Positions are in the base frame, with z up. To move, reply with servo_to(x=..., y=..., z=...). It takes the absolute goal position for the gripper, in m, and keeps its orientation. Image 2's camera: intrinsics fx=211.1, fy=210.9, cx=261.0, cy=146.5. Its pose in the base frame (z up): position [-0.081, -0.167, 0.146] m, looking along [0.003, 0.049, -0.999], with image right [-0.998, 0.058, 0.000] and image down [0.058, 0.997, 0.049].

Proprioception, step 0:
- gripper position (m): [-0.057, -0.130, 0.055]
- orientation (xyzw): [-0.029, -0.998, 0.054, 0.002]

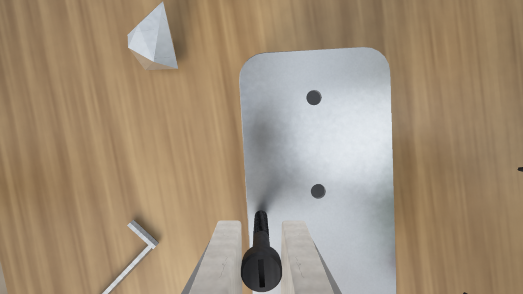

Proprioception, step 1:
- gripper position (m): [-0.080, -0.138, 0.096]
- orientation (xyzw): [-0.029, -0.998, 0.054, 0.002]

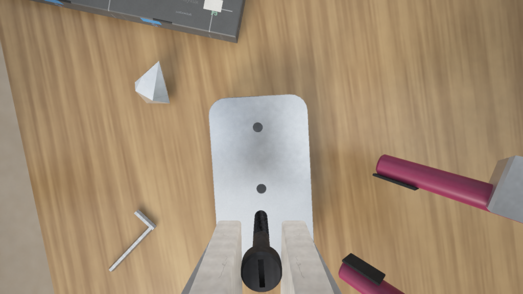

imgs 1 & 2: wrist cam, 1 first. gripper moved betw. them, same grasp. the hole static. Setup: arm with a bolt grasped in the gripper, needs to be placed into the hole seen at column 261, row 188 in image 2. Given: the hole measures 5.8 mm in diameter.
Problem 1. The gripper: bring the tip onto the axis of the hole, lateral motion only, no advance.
servo_to(x=-0.080, y=-0.138, z=0.096)

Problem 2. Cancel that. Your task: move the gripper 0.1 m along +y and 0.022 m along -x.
servo_to(x=-0.102, y=-0.038, z=0.096)
